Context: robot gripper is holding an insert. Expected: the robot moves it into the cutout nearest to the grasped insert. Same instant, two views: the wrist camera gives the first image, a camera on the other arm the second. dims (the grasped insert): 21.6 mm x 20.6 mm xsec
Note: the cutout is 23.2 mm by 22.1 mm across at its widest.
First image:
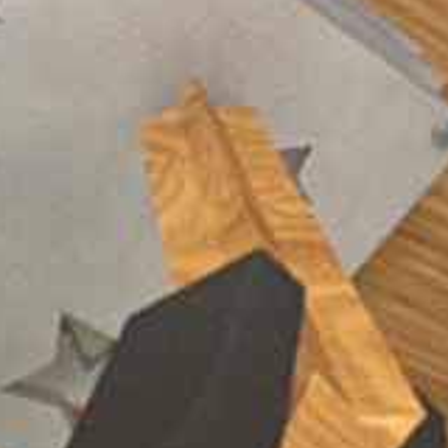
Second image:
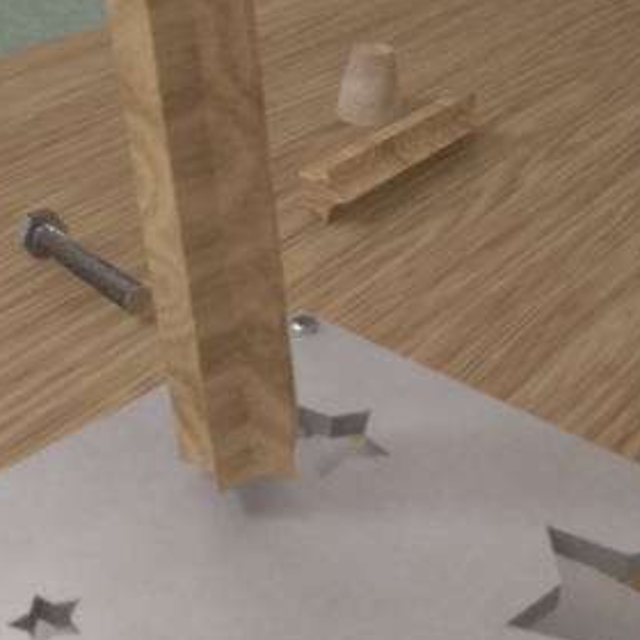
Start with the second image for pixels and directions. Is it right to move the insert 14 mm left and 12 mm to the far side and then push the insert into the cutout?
Not yet. That move goes the wrong way. Tilt the insert's rear end 6° right and 5° to the near side, pivoting on its leading end. Twist it 14° counterclockwise, as seen from its rear end. Move the insert 14 mm right and 12 mm to the far side. Then push it straight in.
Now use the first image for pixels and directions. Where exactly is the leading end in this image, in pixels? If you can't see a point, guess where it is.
(198, 130)
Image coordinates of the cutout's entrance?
(265, 177)
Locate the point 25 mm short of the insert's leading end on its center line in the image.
(215, 176)
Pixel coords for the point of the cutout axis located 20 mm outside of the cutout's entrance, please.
(275, 227)
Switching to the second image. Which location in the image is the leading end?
(246, 461)
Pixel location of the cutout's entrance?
(328, 437)
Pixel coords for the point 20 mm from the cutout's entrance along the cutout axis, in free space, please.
(330, 343)
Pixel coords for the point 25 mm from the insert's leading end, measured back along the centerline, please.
(228, 330)
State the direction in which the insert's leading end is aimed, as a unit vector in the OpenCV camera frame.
[0.12, 0.90, 0.41]
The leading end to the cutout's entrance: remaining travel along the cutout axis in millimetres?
3 mm
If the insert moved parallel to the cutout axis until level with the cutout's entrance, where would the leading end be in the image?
(246, 476)
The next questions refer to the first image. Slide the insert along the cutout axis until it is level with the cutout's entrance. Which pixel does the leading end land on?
(197, 123)
